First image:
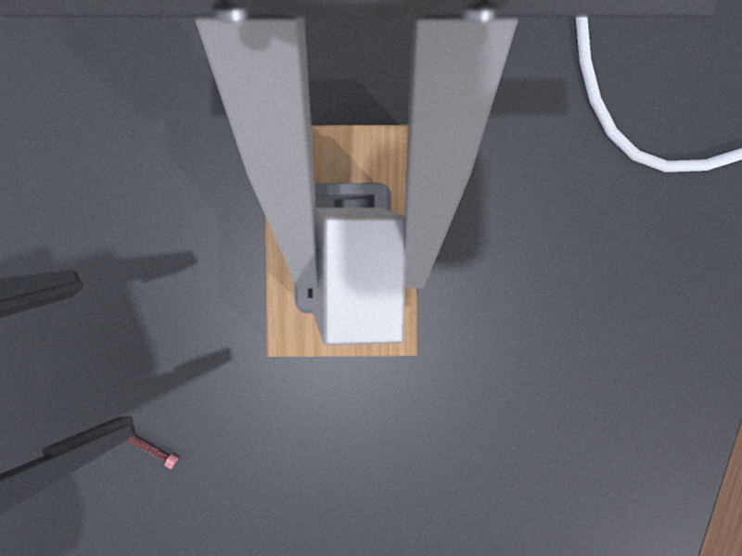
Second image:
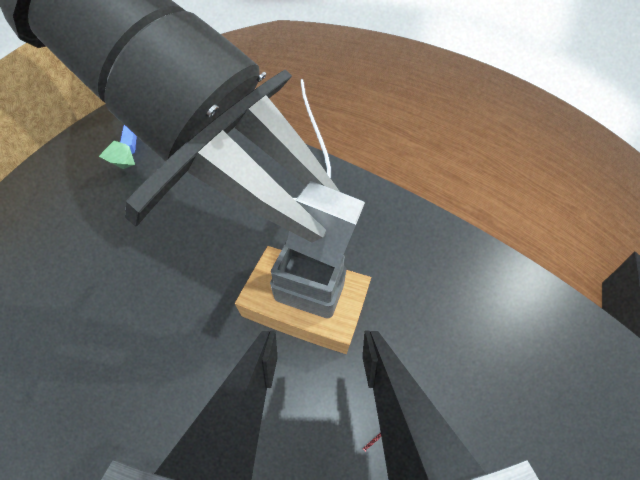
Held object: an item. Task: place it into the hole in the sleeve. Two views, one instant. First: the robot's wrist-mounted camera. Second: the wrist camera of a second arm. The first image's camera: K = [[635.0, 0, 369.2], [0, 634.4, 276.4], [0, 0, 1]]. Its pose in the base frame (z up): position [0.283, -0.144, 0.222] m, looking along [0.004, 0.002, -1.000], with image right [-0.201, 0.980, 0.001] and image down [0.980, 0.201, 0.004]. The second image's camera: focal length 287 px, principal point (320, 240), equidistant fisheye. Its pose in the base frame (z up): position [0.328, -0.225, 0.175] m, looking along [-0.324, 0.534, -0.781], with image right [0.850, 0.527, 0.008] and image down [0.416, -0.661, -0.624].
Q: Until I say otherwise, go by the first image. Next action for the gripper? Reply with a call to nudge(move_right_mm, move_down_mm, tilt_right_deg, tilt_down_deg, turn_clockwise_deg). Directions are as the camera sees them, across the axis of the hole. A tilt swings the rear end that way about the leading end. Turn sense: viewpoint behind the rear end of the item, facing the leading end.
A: nudge(-2.1, -4.5, -9, -9, 0)

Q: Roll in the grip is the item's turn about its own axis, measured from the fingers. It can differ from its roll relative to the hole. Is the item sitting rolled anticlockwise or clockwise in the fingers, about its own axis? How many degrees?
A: clockwise, 1°
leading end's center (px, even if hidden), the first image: (346, 261)
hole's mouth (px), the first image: (341, 246)
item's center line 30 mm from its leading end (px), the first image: (364, 281)
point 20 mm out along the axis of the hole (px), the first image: (337, 242)
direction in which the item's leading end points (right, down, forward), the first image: [-0.16, -0.16, 0.97]
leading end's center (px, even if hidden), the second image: (317, 247)
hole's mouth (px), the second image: (308, 263)
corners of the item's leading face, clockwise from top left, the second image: (299, 228), (345, 246), (336, 267), (287, 247)
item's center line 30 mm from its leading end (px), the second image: (331, 201)
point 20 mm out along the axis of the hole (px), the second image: (307, 240)
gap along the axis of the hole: 14.4 mm
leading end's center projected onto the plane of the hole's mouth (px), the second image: (317, 262)
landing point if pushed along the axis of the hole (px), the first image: (348, 262)

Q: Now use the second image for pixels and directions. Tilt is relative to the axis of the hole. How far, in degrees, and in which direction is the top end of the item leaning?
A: 12° to the right

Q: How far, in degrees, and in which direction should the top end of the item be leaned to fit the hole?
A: 12° to the left
